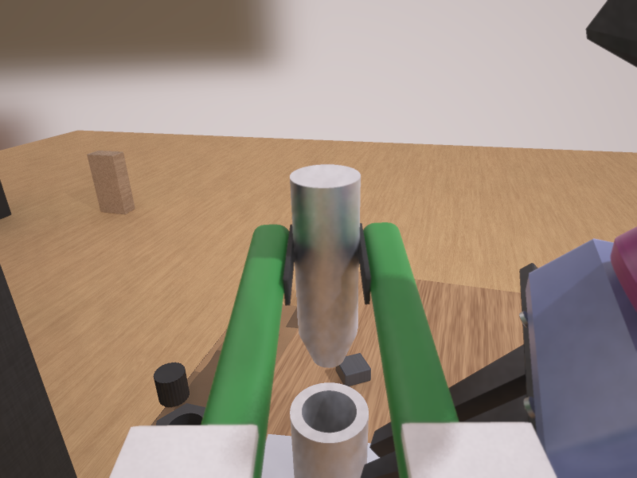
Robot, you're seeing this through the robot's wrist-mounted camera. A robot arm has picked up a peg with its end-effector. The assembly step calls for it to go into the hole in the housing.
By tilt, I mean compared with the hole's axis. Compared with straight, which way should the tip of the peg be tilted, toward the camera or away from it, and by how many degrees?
Toward the camera, 2°
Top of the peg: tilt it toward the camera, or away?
Away
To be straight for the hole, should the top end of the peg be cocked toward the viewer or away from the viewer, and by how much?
Away from the viewer, 2°
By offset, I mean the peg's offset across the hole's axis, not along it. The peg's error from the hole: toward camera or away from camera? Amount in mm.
Away from camera, 0.9 mm.
